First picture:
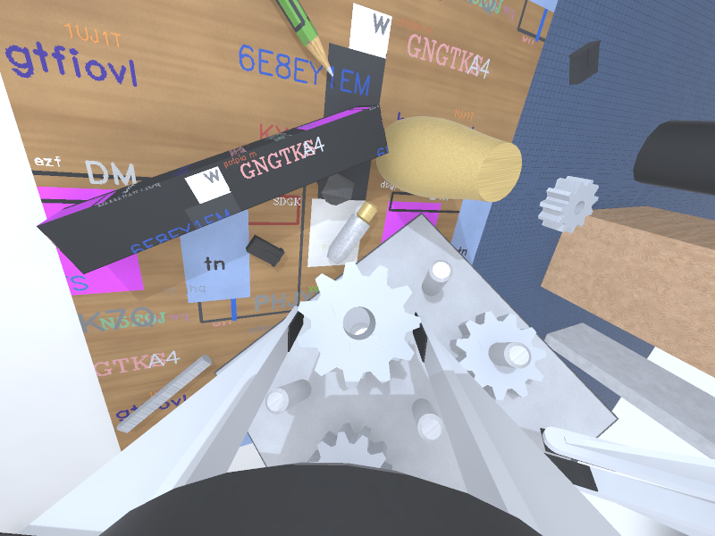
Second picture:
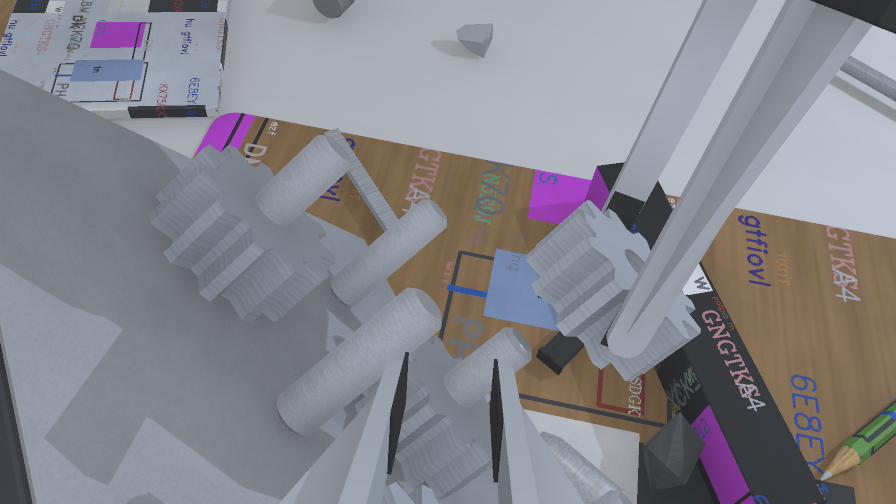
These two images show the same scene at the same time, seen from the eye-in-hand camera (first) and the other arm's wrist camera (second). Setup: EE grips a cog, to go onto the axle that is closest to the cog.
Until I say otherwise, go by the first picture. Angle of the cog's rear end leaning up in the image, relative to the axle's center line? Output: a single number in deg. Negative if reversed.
-8

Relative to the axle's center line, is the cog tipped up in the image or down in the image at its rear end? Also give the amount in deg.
down, 8°

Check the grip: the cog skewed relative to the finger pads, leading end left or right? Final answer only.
left

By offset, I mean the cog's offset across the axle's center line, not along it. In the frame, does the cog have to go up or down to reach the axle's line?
It has to go down in the frame.

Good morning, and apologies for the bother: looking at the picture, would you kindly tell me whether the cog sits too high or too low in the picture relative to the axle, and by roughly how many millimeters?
Too high, by 5.8 mm

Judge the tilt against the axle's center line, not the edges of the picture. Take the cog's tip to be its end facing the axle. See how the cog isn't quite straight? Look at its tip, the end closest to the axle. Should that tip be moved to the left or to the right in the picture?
Right

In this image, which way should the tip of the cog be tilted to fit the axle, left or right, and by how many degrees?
Right, 11 degrees

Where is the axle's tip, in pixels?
(360, 334)

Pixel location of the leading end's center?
(356, 320)

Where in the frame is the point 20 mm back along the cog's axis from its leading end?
(358, 322)

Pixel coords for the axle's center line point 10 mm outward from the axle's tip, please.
(358, 333)

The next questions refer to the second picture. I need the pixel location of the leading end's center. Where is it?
(586, 309)

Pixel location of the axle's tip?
(522, 340)

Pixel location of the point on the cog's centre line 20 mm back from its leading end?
(633, 272)

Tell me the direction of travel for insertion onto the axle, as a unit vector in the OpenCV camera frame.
[-0.74, 0.62, 0.24]

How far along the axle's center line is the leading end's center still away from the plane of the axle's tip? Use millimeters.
22.6 mm

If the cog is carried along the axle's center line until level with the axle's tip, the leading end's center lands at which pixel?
(533, 350)

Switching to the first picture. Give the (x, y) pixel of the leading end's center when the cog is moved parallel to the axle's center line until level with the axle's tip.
(360, 324)
